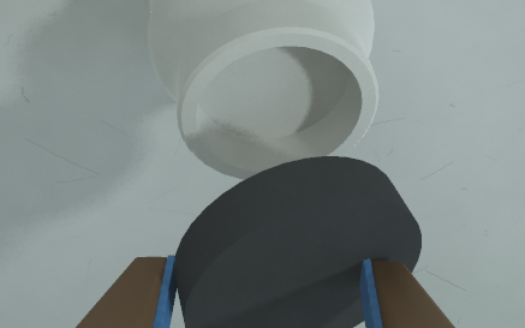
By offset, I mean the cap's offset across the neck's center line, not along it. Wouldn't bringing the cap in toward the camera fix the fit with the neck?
Yes
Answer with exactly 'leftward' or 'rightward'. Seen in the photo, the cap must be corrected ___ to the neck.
rightward
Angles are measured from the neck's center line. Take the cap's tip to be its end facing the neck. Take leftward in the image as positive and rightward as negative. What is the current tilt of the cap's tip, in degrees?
10°
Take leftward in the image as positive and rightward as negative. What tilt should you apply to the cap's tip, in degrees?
-10°
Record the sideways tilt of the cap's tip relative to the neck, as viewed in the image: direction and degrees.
Left, 10°
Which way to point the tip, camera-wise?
Away from the camera.
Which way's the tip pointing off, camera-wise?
Toward the camera.
